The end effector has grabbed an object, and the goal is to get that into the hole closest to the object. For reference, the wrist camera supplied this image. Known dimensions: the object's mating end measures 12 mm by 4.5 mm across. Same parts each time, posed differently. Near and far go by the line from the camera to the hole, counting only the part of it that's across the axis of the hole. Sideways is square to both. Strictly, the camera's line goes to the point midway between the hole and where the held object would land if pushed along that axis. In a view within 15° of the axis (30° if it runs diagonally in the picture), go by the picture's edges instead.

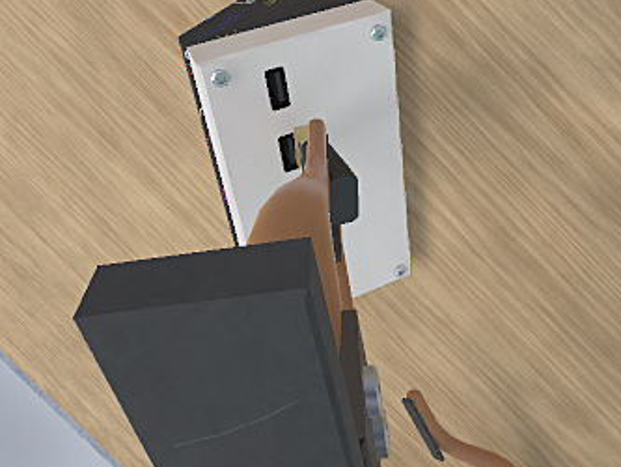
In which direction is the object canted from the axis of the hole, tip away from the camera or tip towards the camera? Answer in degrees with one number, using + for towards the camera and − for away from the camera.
-4
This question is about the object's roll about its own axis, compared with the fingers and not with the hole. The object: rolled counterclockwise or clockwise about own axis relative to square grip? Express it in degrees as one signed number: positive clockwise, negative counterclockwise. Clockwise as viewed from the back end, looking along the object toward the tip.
8
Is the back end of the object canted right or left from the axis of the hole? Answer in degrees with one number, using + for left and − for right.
0
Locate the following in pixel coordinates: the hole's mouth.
(290, 152)
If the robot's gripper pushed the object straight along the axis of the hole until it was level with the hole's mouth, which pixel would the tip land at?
(296, 136)

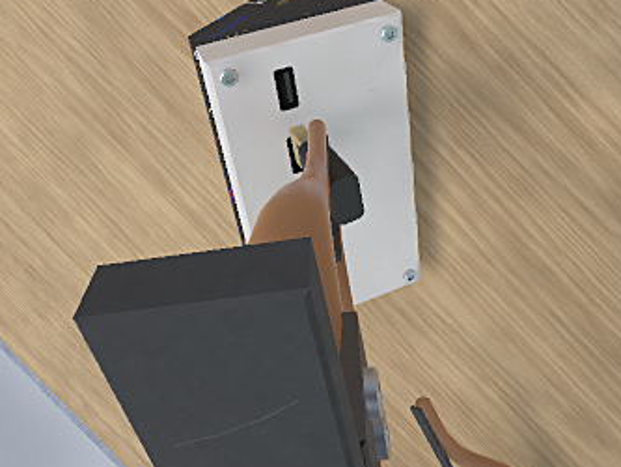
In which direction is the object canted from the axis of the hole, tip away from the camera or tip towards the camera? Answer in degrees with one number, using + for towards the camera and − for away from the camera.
-1
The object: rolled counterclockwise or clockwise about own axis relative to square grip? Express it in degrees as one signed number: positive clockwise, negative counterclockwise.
0
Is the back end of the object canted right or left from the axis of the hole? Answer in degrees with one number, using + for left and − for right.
-3
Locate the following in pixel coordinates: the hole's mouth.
(298, 153)
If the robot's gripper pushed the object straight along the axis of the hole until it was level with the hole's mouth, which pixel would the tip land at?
(296, 138)
